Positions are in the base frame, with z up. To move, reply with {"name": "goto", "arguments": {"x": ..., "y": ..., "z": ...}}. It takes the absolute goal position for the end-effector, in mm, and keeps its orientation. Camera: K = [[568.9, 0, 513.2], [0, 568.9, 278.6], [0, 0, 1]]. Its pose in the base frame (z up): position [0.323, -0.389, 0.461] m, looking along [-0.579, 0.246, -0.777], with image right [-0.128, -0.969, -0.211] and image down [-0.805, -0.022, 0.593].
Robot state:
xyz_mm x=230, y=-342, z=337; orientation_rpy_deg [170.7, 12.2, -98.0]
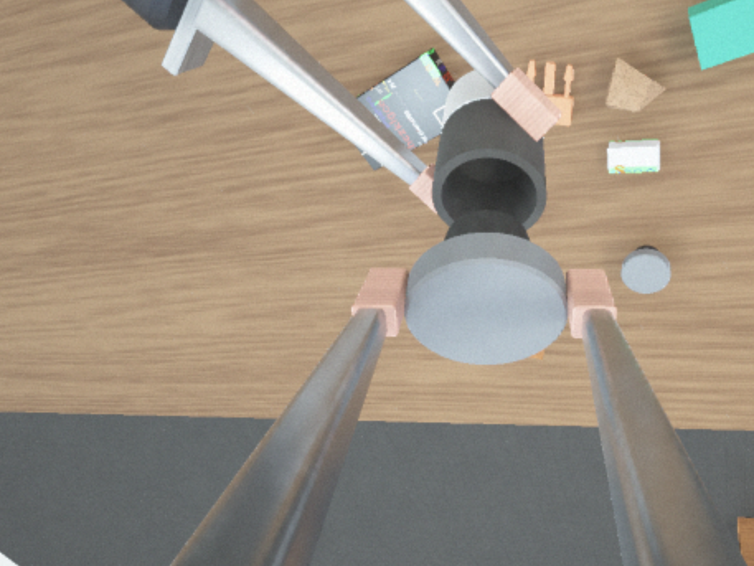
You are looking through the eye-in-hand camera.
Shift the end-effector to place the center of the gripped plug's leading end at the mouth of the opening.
{"name": "goto", "arguments": {"x": 234, "y": -338, "z": 316}}
